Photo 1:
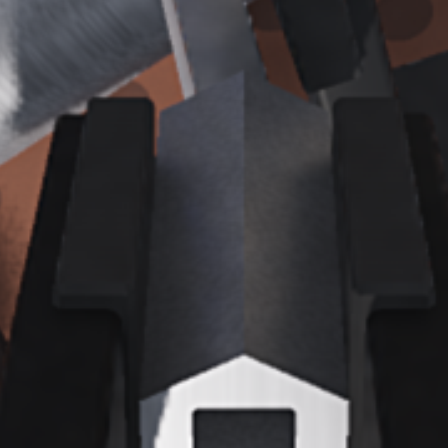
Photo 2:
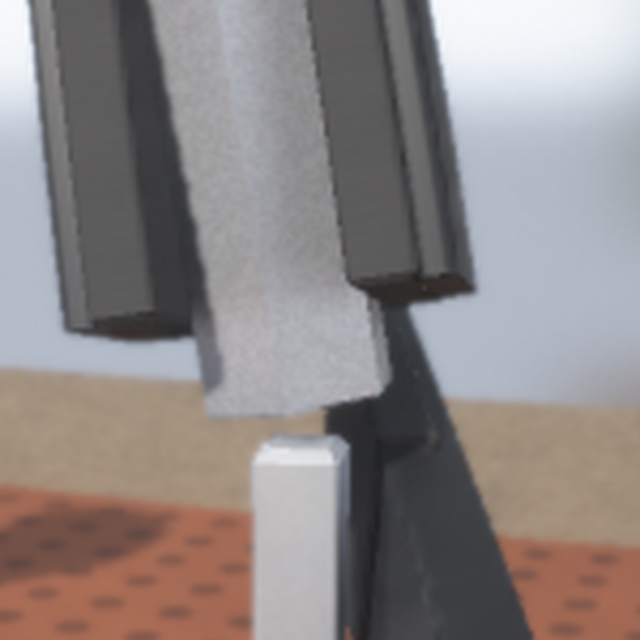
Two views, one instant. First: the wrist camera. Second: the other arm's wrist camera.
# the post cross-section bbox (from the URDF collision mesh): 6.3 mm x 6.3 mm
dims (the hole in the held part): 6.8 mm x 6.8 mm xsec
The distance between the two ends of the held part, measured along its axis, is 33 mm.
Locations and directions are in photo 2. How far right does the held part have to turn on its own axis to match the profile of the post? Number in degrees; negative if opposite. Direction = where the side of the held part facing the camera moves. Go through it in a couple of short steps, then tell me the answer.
Across its leading end, its midline runs from (218, 412) to (386, 389)
Matched to the post, that would run from (218, 412) to (386, 389)
So it's rolled about 0°
Final answer: 0
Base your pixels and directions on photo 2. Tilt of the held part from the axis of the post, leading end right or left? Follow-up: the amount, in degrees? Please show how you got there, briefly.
Leading end at (301, 401)
30 mm back along its center line: (236, 10)
If it were straight, that would be at (296, 1)
The difference has a component of 60.2 px left
At about 13.36 px/mm, that's 60.2 / 13.36 = 4.5 mm
Its tail end leans asin(4.5 / 30) = 9° that way, so its leading end points right
Final answer: right, 9 degrees
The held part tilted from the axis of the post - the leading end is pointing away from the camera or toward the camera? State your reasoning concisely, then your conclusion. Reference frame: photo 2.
If it were straight, the held part would be seen about 78° from end-on
It's seen about 82° from end-on
Its tail end leans 82 - 78 = 4° away from the camera, so its leading end points toward the camera
Final answer: toward
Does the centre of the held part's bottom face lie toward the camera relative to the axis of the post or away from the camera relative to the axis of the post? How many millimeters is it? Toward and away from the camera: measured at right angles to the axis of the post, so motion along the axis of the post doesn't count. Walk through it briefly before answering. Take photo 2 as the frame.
Photo 2: leading end at (301, 401), post at (301, 441)
Photo 1: leading end at (243, 149), post at (247, 174)
Let g be the gap along the axis, d the offset away from photo 2's camera, and s the offset to the right in photo 2
s ≈ 0.0 mm
In photo 2 it looks 3.1 mm out along the axis: 0.97 g + 0.24 d = 3.1
In photo 1 it looks -2.0 mm out along the axis: 0.64 g - 0.76 d + 0.03 s = -2.0
Solving: g = 2.1 mm, d = 4.4 mm
Final answer: away, 4.4 mm
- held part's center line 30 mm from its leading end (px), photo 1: (243, 415)
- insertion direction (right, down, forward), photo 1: [-0.16, -0.58, 0.80]
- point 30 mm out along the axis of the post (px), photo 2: (296, 28)
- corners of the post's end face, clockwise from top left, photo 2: (272, 432), (341, 434), (332, 451), (260, 449)
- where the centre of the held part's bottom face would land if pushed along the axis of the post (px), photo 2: (302, 428)
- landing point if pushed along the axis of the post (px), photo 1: (239, 133)
